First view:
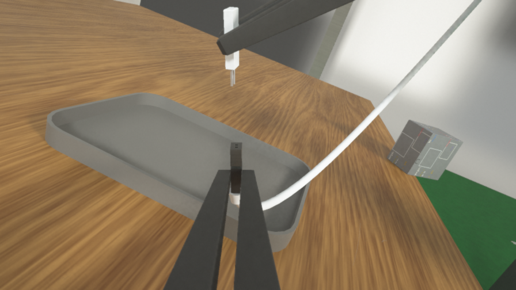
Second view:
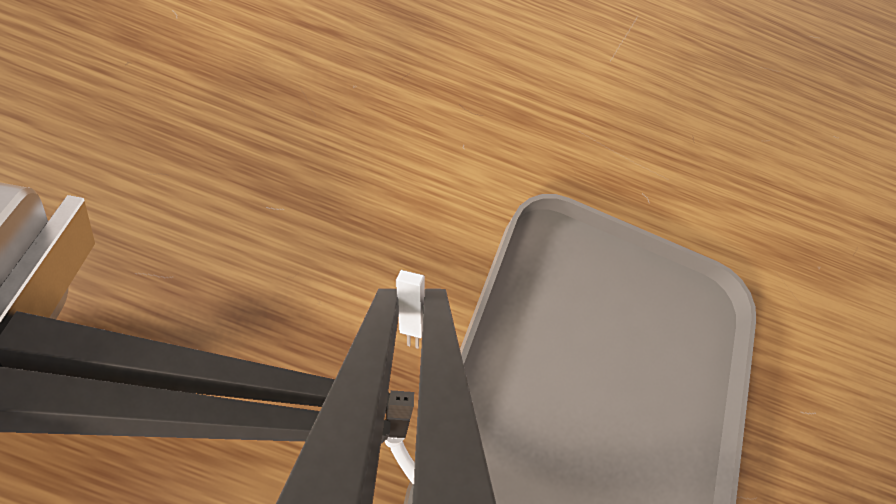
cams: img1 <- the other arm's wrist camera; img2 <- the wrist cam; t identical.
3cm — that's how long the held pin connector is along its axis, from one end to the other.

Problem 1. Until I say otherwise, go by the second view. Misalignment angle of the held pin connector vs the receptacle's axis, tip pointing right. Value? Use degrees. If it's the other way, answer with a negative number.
8
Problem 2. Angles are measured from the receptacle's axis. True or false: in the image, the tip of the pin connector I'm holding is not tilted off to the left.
True
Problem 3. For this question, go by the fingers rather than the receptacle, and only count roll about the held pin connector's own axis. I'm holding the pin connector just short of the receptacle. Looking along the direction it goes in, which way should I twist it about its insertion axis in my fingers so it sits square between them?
Counterclockwise
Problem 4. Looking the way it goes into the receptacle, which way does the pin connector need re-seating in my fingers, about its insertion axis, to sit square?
Counterclockwise
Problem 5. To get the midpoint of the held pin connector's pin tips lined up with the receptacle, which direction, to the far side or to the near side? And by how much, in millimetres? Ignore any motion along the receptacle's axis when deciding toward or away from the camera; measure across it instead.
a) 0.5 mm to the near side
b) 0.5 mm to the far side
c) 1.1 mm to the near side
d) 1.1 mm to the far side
c
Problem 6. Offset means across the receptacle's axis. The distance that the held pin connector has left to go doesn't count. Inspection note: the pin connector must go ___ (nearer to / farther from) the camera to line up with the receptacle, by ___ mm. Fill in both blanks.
Nearer to, 1.1 mm
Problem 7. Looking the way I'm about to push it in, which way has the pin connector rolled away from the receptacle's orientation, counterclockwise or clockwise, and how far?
Clockwise, 17°.
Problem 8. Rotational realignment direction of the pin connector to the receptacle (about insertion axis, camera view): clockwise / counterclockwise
counterclockwise
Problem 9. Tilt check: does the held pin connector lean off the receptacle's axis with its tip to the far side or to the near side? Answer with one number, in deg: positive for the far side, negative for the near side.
1
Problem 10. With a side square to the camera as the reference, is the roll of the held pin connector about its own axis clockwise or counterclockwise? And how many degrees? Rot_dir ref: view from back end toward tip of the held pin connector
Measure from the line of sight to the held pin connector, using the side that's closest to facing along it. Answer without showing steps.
21° clockwise
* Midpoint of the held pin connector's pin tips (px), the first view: [232, 84]
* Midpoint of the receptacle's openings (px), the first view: [236, 145]
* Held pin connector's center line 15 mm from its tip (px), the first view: [232, 48]
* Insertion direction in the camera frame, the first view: [-0.02, 0.91, 0.41]
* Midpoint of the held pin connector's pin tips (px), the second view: [413, 346]
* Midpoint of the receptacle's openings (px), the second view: [402, 398]
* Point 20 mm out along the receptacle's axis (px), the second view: [409, 364]
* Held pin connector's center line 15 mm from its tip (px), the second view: [411, 313]
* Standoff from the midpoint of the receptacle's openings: 28.0 mm
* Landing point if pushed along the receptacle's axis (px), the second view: [402, 395]
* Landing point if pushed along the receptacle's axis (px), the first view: [233, 145]
